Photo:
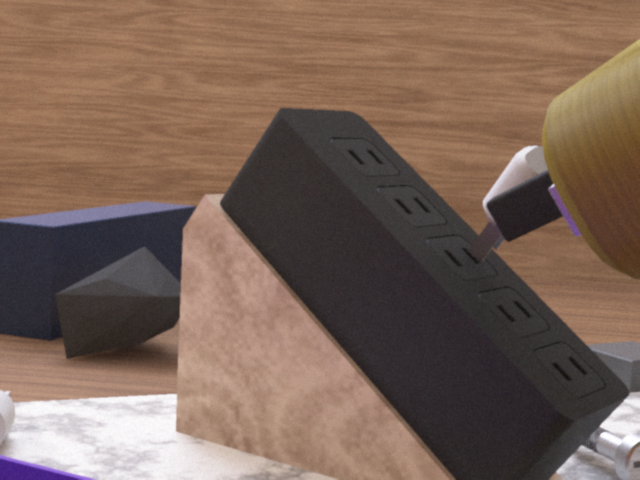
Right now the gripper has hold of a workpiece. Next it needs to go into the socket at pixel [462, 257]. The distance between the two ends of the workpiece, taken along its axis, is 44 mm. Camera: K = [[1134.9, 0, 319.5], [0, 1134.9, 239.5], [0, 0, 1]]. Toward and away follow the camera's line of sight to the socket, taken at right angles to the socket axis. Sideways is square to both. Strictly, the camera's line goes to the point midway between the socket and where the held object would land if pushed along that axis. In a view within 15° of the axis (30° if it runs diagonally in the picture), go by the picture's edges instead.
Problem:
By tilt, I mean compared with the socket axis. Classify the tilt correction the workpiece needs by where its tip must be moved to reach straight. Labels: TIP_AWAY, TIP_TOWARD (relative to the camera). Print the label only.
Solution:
TIP_TOWARD
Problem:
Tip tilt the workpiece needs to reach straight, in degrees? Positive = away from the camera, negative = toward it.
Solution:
-11°
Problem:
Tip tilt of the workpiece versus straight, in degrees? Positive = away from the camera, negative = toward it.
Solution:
+11°
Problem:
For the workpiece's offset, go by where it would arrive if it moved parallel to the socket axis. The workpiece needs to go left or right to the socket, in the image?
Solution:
Left
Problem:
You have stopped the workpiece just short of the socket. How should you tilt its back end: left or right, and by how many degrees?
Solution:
Right, 2°
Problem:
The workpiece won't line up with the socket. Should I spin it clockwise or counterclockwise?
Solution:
Spin it 12° clockwise.
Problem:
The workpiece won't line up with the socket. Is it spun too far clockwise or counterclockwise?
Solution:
It's spun 12° too far counterclockwise.
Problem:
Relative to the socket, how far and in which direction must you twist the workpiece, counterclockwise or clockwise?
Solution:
Twist it 12° clockwise.
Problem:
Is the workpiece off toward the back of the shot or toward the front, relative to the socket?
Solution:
Toward the back
